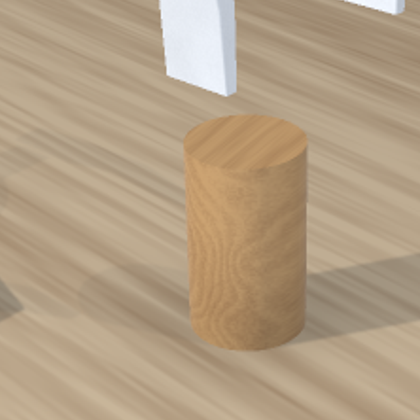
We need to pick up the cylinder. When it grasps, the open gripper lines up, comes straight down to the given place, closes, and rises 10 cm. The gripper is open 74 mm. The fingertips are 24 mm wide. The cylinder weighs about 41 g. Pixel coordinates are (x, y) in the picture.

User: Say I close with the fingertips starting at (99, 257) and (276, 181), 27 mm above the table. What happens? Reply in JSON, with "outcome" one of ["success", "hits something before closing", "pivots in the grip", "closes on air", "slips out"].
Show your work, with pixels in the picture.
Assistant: Way in: clear.
The fingers overlap it by 37 mm from their tips.
They meet a corner or a slope.
That's too steep for friction to hold.
Answer: {"outcome": "slips out"}
